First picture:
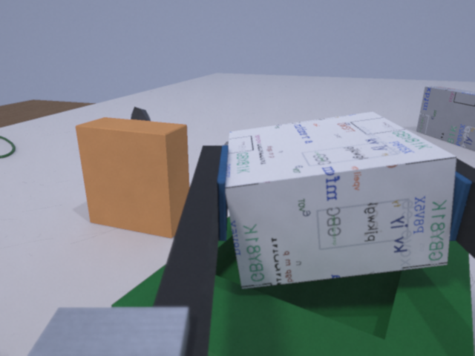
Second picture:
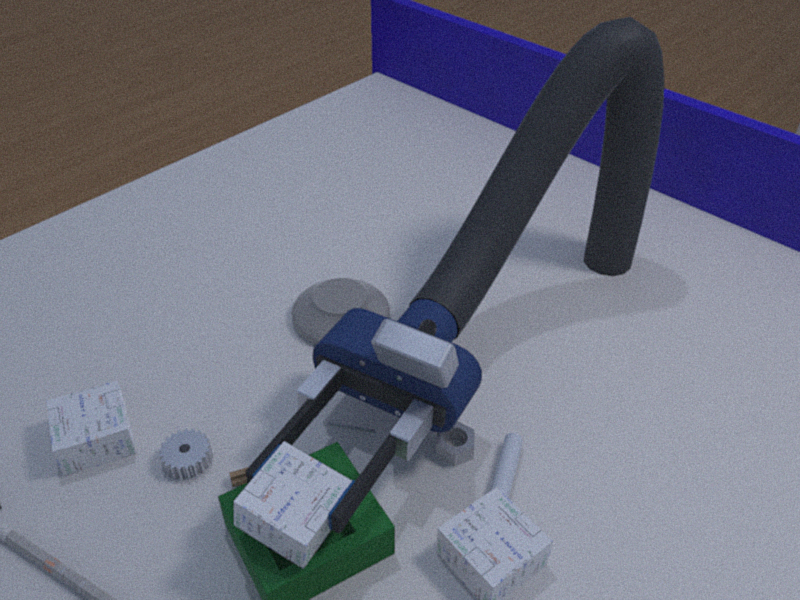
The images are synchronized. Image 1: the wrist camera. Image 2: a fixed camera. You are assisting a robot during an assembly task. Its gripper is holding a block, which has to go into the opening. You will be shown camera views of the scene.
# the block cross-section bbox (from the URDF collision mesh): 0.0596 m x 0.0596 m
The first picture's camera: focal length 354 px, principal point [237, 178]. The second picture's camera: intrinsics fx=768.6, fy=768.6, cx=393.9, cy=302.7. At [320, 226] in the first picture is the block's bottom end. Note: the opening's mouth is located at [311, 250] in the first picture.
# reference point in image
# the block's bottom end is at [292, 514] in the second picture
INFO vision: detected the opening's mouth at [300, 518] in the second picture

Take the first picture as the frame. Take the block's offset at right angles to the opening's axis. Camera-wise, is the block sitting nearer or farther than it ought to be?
farther
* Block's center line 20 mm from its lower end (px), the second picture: [293, 500]
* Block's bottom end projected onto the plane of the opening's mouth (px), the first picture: [318, 245]
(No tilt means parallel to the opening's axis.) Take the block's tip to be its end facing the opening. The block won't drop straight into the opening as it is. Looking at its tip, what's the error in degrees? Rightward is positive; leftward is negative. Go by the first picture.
+8°
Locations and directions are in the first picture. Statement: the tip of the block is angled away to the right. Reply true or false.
true
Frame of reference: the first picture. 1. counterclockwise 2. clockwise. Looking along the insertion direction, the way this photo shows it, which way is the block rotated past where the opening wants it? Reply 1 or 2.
1
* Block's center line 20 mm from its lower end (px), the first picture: [317, 176]
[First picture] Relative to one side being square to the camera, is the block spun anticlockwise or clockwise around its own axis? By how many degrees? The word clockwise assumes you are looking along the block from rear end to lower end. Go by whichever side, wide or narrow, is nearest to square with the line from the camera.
10° anticlockwise
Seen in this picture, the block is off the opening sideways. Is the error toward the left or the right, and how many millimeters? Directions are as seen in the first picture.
Toward the right, 2 mm
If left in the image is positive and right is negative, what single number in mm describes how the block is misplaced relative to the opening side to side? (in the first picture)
-2 mm
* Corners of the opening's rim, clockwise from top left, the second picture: [246, 506], [318, 472], [356, 531], [279, 570]
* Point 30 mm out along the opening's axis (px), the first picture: [318, 174]
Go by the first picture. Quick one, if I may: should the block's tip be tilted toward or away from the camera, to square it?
Toward
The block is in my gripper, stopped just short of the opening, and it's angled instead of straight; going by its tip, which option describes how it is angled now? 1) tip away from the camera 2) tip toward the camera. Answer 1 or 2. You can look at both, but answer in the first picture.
1
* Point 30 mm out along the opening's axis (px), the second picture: [297, 495]
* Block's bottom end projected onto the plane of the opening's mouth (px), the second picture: [293, 520]
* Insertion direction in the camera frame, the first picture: [-0.01, 0.93, 0.36]
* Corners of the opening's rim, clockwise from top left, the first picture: [194, 267], [271, 202], [410, 236], [384, 339]
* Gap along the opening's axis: 8 mm
